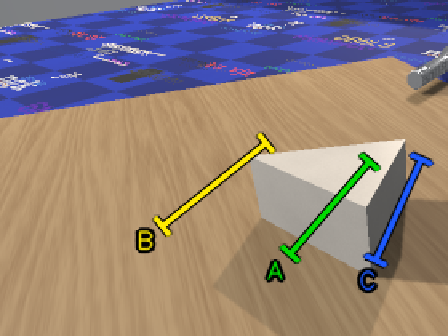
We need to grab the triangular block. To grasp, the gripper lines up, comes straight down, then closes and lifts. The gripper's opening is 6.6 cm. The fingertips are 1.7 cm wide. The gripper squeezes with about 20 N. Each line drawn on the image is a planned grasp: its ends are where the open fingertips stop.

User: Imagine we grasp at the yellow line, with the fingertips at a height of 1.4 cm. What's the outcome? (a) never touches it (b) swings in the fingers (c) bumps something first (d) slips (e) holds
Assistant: a
